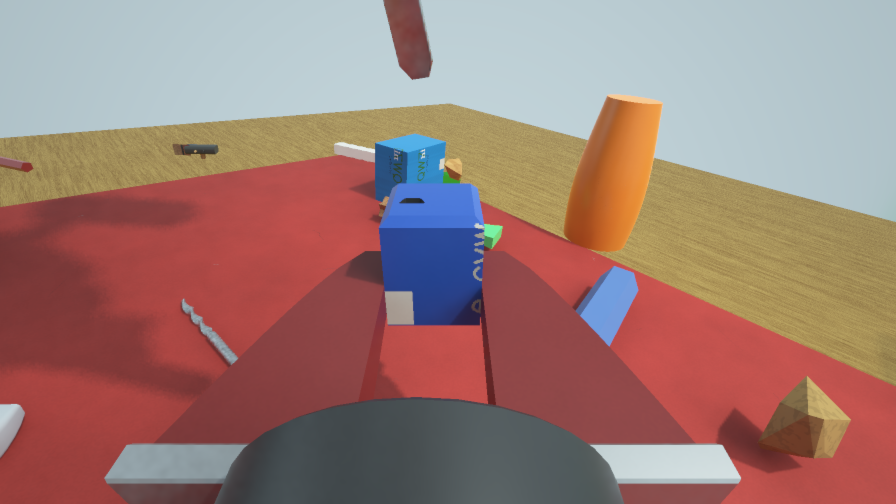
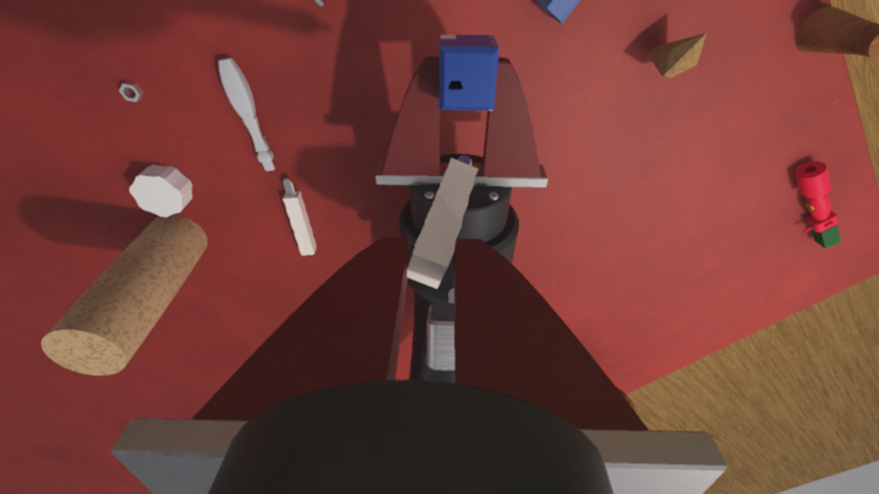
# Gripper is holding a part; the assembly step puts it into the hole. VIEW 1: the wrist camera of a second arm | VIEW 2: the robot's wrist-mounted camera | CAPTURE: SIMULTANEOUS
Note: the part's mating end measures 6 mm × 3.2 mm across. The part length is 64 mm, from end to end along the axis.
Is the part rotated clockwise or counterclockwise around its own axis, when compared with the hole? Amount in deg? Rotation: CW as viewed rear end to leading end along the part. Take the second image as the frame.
clockwise, 18°

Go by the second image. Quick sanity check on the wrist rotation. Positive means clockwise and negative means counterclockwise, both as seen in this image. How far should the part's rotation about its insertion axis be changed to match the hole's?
-18°

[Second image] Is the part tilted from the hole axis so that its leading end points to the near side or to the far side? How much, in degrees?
near side, 3°

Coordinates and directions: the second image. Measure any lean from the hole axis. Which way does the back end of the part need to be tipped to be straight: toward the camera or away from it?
The back end needs to be tipped toward the camera.

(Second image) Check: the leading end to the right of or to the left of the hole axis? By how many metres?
right, 0.0025 m

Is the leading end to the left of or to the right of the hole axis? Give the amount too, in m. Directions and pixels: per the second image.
right, 0.0025 m

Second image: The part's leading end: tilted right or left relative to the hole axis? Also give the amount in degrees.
right, 12°

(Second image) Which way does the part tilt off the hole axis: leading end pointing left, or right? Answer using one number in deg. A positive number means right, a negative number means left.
+12

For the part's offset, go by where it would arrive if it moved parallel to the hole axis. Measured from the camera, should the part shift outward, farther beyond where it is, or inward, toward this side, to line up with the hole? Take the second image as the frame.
Inward

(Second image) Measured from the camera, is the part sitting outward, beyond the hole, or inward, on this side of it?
Outward

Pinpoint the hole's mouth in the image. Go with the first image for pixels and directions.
(412, 200)

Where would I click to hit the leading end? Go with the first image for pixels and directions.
(422, 77)

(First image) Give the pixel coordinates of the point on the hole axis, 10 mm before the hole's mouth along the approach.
(410, 161)

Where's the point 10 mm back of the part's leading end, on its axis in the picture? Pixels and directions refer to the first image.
(407, 9)

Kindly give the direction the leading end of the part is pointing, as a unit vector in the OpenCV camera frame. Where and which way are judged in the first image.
[0.20, 0.81, 0.55]

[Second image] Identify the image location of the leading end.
(466, 157)

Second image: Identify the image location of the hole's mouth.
(455, 85)

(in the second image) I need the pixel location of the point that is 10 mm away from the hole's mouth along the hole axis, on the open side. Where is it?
(455, 92)

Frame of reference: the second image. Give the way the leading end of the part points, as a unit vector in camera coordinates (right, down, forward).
[0.22, -0.64, 0.73]

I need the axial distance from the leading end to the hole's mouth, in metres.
0.0300 m

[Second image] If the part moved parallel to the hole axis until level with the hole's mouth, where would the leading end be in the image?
(464, 129)

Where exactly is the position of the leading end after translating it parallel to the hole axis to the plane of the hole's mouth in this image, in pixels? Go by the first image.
(426, 235)

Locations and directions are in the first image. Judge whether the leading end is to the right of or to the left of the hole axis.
right
